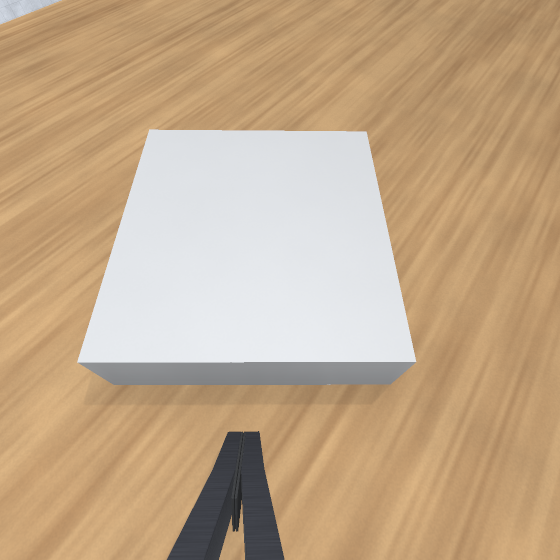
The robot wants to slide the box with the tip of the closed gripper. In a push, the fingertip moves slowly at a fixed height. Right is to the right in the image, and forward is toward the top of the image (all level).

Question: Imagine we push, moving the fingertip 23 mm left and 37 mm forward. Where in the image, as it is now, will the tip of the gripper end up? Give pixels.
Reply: (189, 337)

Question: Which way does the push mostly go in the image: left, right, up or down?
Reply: up

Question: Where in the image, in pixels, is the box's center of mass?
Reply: (255, 242)

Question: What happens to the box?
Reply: It slides, and turns clockwise by about 10° (seen from above).
